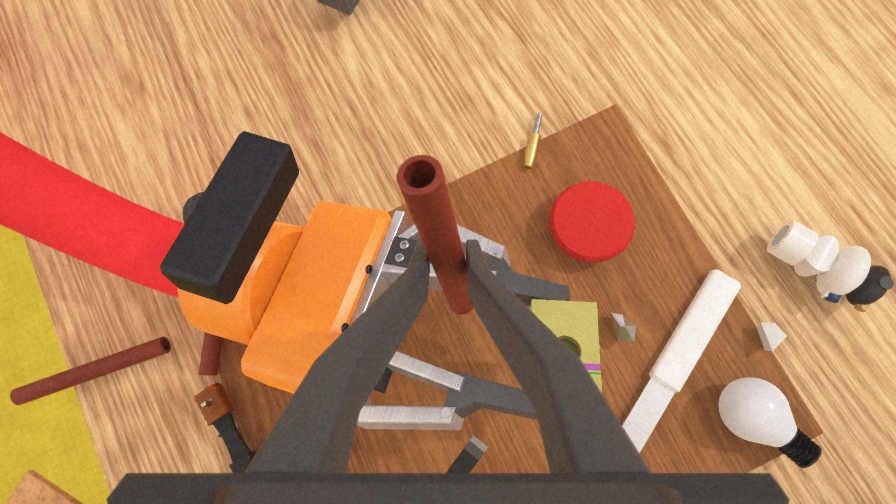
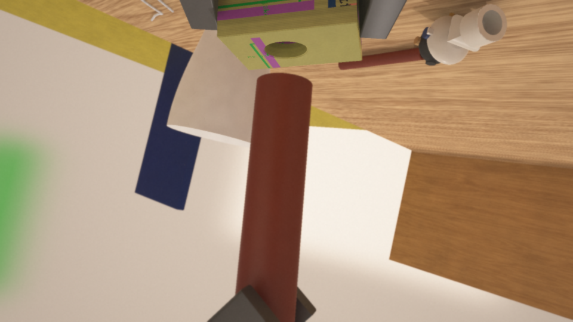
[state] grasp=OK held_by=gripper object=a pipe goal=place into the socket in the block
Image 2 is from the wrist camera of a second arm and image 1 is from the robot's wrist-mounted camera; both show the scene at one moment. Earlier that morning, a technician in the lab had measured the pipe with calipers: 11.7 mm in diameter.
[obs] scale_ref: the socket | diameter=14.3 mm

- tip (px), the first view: [461, 301]
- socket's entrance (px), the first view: [565, 350]
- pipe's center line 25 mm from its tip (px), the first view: [455, 281]
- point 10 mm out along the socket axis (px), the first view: [568, 343]
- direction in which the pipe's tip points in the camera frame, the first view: [0.13, 0.39, 0.91]
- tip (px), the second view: [284, 83]
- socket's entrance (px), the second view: [285, 50]
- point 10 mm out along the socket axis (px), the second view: [285, 79]
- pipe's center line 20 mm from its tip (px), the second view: [276, 178]
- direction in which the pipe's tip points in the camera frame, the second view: [0.08, -0.98, 0.17]
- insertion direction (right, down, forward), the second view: [0.00, -0.99, 0.12]
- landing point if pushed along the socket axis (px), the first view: [463, 322]
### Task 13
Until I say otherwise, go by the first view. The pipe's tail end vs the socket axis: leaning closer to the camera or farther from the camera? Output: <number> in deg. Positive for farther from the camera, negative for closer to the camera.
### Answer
-5
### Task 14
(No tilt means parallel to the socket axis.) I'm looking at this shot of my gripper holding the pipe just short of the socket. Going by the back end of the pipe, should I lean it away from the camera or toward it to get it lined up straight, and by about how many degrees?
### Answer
Away from the camera, 5°
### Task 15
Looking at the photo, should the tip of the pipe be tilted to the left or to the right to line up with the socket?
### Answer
To the left.
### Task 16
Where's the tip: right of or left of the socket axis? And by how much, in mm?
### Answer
48.4 mm left
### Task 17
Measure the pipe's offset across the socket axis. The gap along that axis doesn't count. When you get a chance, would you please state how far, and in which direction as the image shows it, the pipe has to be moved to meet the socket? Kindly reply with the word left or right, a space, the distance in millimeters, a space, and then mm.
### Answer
right 48.4 mm
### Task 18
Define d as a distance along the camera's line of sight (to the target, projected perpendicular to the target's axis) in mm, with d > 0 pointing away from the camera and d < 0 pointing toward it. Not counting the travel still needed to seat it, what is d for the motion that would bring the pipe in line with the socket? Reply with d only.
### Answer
-3.1
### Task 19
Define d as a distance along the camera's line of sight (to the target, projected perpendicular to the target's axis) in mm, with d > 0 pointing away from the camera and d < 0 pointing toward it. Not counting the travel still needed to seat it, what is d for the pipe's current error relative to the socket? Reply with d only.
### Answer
3.1
